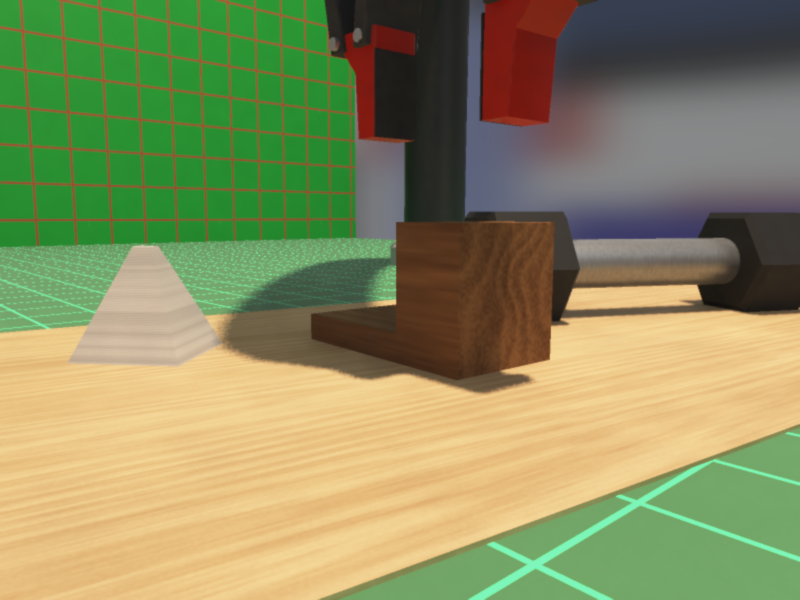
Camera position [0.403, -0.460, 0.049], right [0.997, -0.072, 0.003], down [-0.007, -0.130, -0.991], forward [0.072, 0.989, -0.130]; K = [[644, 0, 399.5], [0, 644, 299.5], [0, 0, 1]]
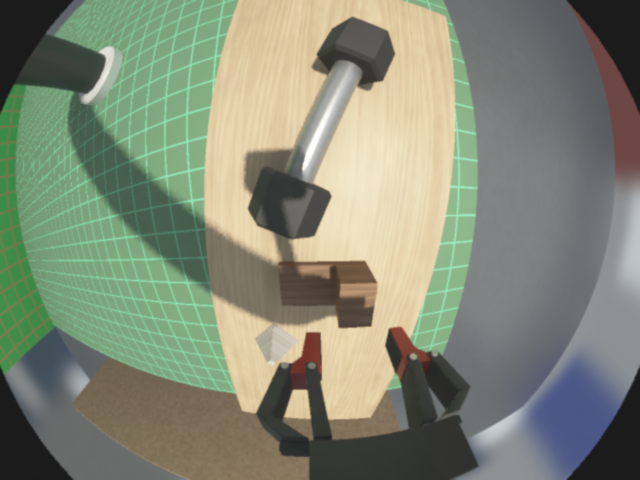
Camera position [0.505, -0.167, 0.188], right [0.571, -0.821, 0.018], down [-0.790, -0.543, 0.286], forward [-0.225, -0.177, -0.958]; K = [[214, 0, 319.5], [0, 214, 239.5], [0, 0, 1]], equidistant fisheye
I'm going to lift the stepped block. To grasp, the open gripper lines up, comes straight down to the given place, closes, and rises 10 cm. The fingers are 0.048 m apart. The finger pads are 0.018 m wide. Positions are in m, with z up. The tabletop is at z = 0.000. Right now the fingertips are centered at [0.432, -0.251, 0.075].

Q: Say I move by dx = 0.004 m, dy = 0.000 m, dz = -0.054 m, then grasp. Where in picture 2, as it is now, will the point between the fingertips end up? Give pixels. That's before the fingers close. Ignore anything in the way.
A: [348, 297]

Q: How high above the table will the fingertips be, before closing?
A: 0.021 m

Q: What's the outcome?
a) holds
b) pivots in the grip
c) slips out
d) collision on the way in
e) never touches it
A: a

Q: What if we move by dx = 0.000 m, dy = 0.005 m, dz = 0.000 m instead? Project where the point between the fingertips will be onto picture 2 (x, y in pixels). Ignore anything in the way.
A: [349, 337]

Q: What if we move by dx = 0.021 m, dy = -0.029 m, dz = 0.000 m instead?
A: [401, 334]

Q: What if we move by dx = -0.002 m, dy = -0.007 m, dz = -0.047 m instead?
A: [350, 309]

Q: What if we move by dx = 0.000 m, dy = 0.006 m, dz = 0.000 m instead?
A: [347, 336]

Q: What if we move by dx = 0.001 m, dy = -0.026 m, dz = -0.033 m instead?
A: [371, 324]

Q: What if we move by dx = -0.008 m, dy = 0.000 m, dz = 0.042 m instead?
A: [355, 393]

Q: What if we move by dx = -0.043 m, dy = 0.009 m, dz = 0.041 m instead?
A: [310, 411]

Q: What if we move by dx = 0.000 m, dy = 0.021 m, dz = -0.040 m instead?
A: [327, 297]
